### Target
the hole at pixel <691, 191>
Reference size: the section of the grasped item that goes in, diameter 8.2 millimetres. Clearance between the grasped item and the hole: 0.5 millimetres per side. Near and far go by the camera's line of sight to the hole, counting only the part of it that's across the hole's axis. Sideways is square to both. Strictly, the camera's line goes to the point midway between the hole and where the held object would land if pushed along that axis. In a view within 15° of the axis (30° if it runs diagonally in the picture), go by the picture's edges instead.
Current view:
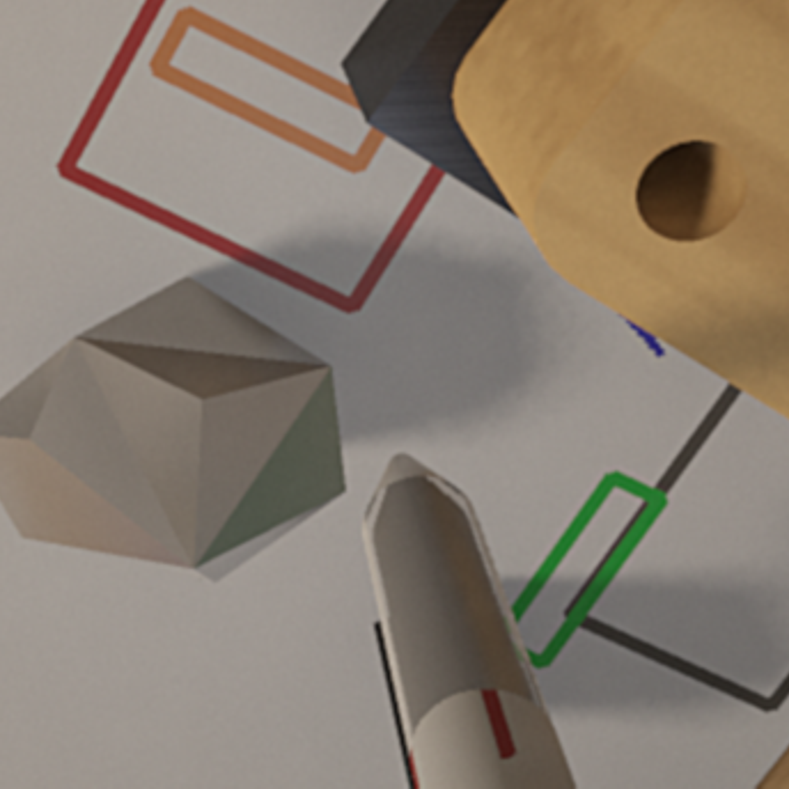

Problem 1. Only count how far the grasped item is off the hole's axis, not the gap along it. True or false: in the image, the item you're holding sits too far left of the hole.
True
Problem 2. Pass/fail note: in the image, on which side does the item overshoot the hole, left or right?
Left
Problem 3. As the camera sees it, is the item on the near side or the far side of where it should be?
the far side
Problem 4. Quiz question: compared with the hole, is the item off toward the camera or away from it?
Away from it
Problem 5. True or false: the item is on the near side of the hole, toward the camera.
False
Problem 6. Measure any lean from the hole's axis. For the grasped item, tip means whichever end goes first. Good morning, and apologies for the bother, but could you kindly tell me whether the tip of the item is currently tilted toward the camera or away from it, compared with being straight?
Away
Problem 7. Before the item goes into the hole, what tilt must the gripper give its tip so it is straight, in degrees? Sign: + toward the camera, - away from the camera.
+3°
